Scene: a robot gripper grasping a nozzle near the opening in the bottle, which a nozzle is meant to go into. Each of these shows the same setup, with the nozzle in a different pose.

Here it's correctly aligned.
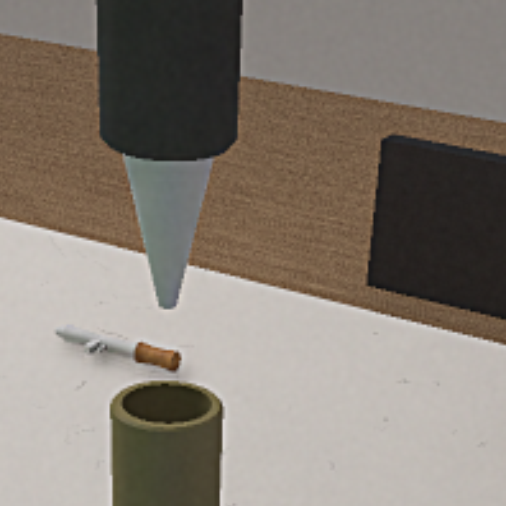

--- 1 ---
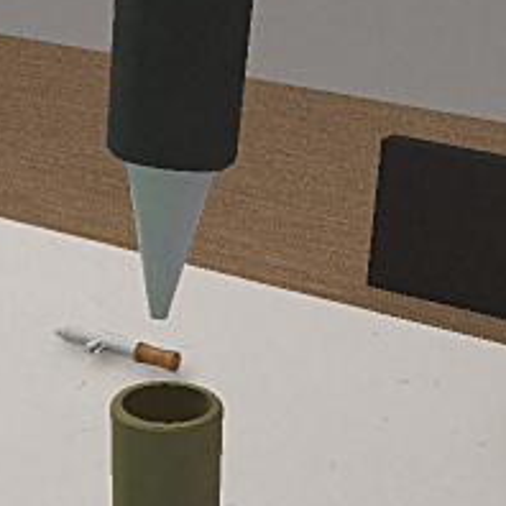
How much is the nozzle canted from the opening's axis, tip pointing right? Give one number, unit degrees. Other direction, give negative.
-4
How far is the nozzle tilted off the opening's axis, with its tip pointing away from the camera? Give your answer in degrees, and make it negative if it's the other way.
-6
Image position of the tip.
(158, 317)
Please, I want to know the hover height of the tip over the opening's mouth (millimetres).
10.0 mm

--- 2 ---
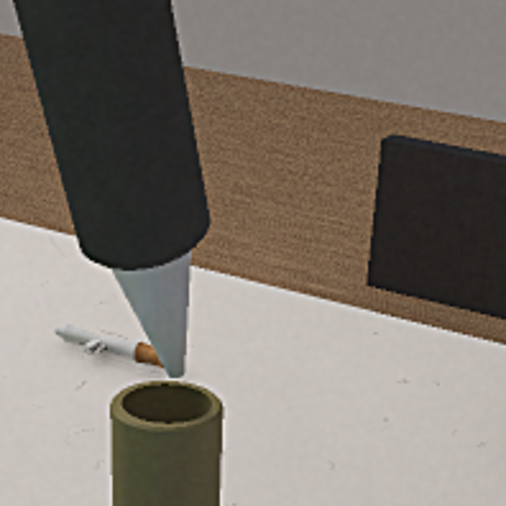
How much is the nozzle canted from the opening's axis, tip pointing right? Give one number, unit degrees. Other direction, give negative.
11
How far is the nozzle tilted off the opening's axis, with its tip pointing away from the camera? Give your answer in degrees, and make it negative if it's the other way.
10
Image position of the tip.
(176, 373)
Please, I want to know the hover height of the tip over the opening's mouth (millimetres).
3.9 mm
